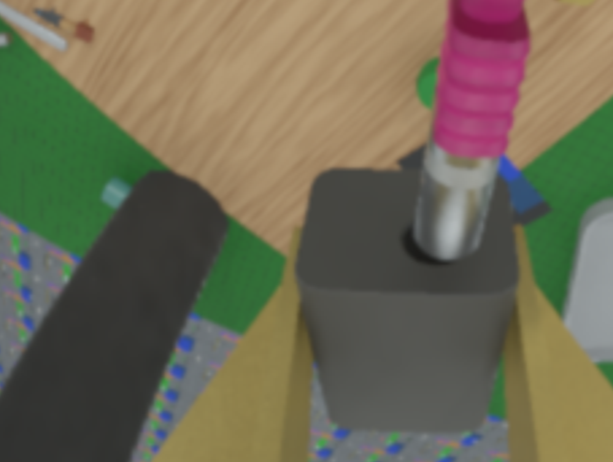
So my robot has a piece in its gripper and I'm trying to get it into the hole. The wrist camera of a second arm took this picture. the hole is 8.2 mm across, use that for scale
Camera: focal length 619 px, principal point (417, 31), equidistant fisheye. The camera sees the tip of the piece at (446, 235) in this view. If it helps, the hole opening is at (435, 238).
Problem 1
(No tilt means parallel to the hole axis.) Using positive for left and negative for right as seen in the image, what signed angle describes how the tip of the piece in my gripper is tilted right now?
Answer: 5°

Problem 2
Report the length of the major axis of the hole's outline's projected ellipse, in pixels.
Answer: 63

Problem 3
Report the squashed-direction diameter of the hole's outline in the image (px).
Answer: 47

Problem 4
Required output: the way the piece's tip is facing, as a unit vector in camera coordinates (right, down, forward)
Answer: [-0.10, 0.86, 0.49]

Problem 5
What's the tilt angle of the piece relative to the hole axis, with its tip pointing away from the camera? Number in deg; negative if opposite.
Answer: -1

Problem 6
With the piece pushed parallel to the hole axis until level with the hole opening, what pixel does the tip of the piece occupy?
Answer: (444, 258)

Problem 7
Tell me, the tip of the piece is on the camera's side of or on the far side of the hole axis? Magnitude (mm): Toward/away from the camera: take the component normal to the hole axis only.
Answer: 3 mm to the camera's side

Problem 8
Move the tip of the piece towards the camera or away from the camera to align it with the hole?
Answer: Away

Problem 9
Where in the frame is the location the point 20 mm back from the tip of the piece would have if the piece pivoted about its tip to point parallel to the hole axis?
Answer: (455, 105)
